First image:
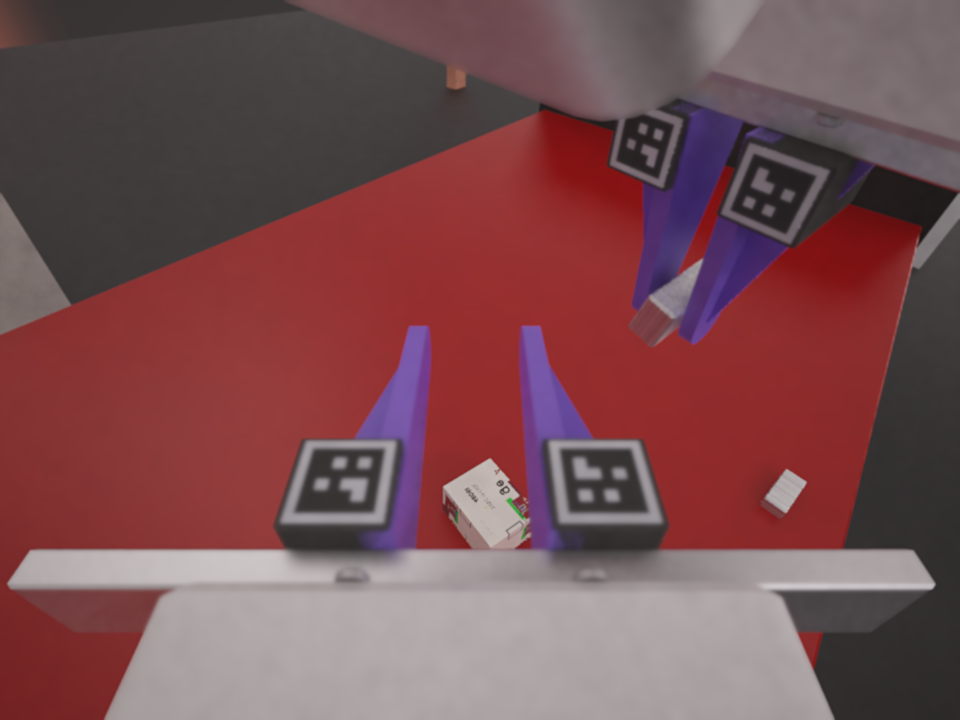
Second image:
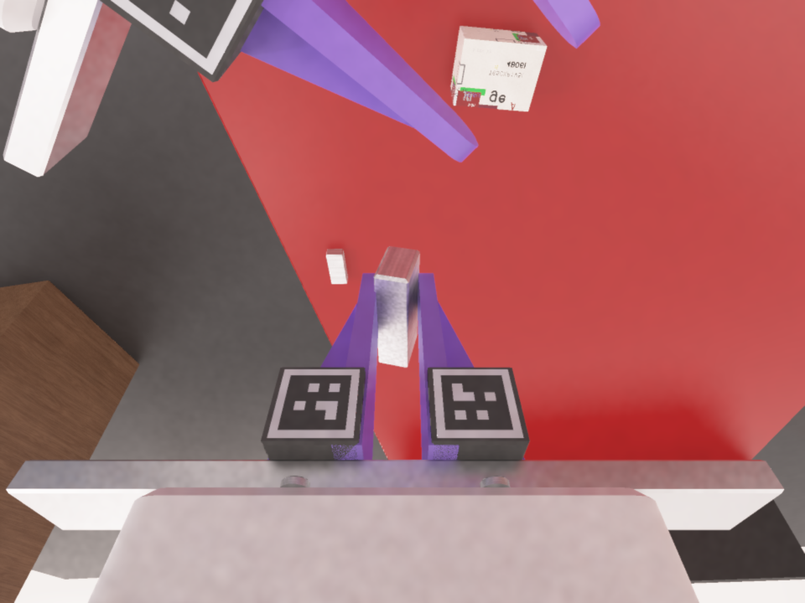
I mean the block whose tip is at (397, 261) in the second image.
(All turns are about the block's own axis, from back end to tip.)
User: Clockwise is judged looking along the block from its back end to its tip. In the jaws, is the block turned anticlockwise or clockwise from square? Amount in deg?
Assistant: 14° anticlockwise
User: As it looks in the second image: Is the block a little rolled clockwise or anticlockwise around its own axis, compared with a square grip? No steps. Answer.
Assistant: clockwise
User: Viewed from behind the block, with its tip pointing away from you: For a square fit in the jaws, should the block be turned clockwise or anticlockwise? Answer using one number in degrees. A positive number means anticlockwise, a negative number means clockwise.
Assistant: -14
